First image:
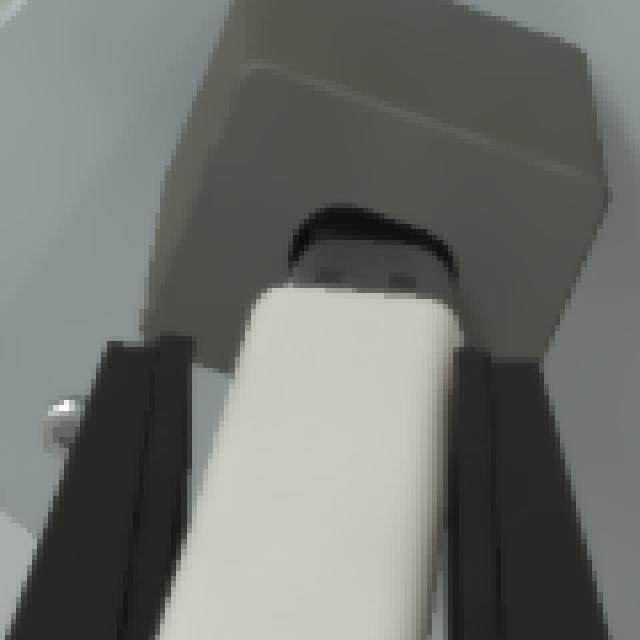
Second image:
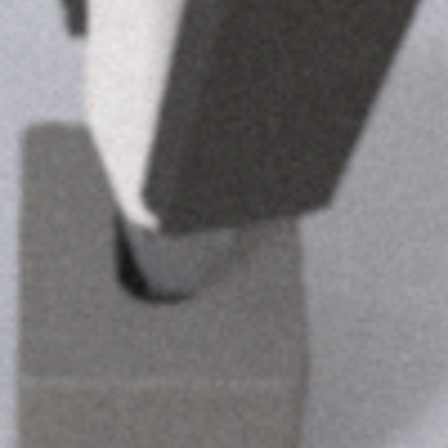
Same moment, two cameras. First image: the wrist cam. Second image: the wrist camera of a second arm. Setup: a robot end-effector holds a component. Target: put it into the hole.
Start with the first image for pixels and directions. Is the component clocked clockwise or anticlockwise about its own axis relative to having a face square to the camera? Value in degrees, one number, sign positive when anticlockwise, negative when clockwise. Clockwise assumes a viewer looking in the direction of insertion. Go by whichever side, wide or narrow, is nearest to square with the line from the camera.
8
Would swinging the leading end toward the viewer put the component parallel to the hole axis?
Yes
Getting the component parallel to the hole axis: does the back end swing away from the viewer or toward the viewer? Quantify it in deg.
Away, 2°
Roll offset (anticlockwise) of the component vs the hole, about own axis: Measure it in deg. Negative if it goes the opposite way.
18
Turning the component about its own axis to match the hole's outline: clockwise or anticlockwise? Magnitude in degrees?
Clockwise, 18°
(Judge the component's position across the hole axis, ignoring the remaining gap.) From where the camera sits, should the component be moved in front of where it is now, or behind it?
in front
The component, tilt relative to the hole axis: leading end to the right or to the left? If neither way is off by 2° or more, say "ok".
Right
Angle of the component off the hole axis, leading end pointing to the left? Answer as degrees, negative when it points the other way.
-5
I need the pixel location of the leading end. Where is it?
(372, 286)
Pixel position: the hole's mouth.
(373, 267)
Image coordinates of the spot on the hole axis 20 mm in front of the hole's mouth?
(371, 439)
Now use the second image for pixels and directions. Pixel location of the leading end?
(174, 238)
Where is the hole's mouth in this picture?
(160, 246)
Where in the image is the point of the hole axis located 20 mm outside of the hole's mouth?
(170, 65)
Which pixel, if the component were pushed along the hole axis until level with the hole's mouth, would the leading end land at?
(173, 243)
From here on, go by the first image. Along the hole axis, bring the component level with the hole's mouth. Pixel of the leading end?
(372, 282)
